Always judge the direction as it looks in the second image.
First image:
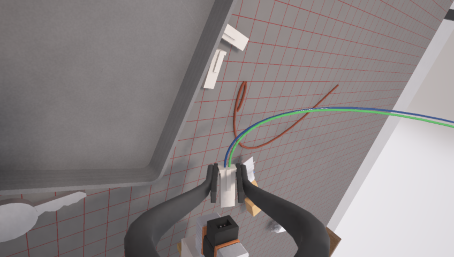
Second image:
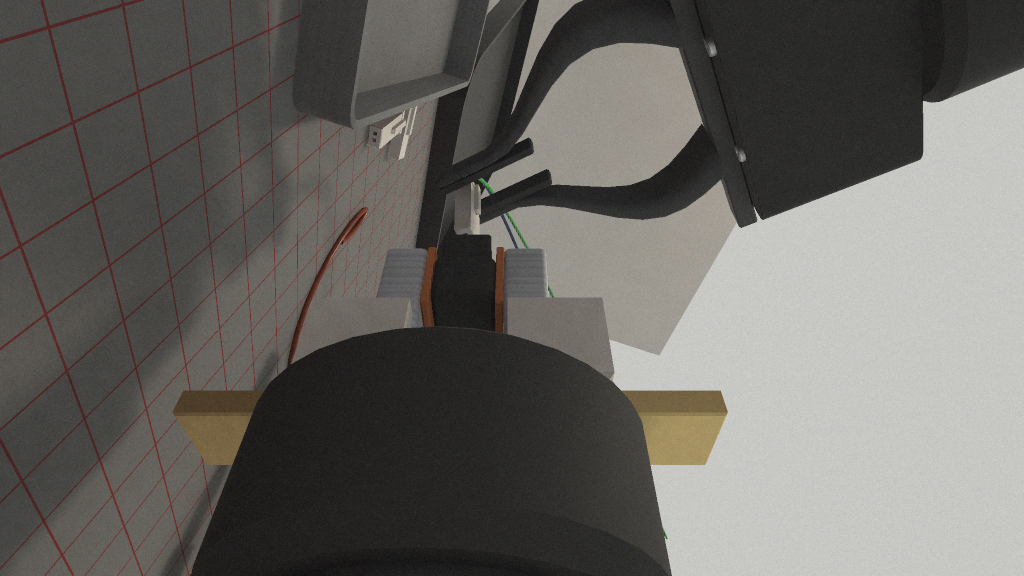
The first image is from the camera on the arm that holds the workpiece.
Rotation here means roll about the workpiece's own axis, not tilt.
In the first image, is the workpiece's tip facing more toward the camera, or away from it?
Away

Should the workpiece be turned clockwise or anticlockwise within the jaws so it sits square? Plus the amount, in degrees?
Anticlockwise, 12 deg

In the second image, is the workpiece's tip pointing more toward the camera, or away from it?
Toward

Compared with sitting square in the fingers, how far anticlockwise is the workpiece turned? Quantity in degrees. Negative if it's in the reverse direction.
-12
